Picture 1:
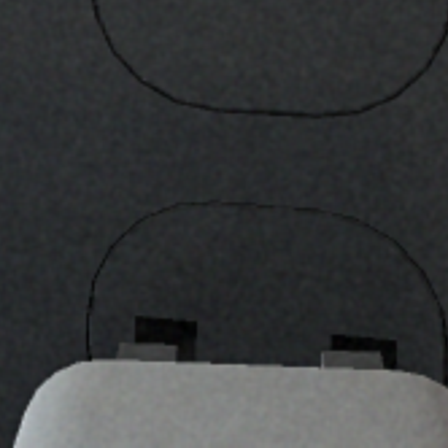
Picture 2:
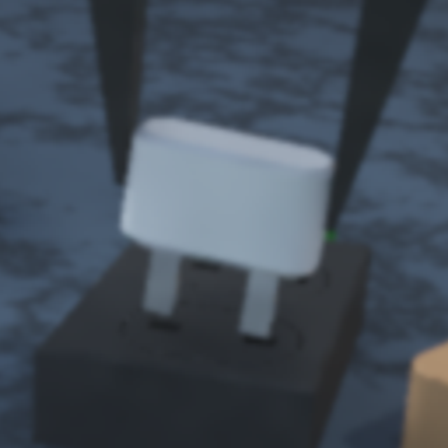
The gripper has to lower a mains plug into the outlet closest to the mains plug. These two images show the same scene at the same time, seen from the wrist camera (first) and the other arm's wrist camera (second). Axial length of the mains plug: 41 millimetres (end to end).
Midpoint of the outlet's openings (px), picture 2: (212, 332)
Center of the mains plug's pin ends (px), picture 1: (248, 363)
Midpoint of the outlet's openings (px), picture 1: (262, 348)
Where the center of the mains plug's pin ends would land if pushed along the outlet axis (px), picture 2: (205, 332)
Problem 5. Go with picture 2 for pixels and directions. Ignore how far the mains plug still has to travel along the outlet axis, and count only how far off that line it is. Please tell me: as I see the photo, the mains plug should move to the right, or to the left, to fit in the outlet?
To the right
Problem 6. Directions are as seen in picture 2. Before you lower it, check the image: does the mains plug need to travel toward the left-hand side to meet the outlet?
No
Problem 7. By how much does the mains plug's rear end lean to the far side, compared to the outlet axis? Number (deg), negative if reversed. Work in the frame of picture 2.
-1
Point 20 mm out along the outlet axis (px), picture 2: (218, 248)
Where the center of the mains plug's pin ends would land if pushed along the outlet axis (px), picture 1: (250, 352)
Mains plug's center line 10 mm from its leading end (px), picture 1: (248, 412)
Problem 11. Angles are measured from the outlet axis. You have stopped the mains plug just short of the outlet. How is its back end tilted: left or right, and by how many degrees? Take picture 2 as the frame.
Right, 5°
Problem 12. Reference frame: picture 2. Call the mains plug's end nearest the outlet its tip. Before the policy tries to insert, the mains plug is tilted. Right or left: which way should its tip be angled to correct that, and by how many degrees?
Right, 5 degrees
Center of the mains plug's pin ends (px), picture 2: (206, 322)
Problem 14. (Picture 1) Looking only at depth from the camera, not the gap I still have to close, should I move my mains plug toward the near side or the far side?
Toward the near side.
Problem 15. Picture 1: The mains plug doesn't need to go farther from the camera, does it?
No, it doesn't.
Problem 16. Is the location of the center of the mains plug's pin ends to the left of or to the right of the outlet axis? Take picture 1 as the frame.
Left
